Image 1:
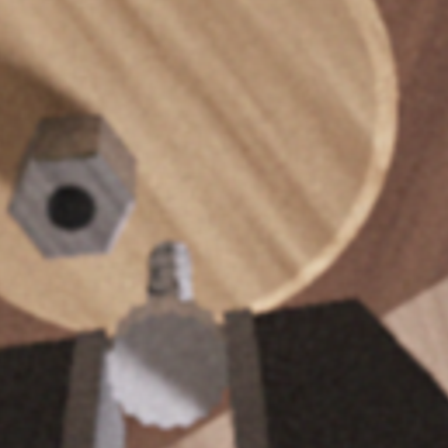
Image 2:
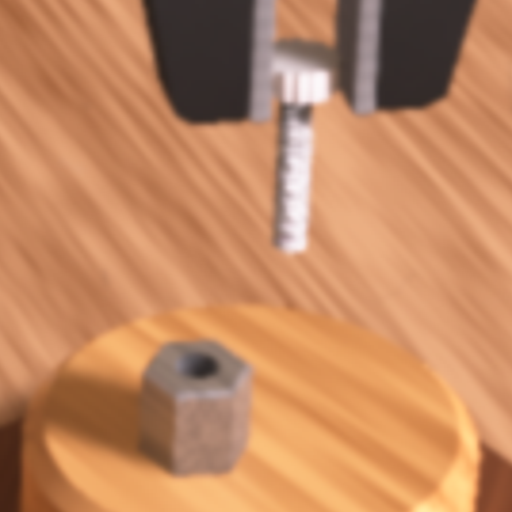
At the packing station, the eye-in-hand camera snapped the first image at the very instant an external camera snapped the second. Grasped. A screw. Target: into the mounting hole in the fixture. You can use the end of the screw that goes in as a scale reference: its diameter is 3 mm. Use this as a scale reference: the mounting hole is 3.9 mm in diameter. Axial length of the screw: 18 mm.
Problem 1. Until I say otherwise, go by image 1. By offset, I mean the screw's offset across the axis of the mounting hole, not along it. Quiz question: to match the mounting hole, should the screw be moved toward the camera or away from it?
Away from it
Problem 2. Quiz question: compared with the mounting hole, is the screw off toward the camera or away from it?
Toward it
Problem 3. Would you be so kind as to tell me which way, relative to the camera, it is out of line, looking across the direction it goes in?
Toward the camera
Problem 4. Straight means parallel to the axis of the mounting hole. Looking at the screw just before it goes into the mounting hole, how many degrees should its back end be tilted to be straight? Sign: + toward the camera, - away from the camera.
-3.9°
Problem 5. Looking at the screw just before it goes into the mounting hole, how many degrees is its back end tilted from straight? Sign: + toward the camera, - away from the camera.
+3.9°
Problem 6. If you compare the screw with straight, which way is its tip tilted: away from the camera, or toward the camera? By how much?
Away from the camera, 3.9 degrees
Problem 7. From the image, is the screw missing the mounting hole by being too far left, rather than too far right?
No
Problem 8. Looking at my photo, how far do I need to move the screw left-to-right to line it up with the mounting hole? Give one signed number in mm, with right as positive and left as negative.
-7.3 mm
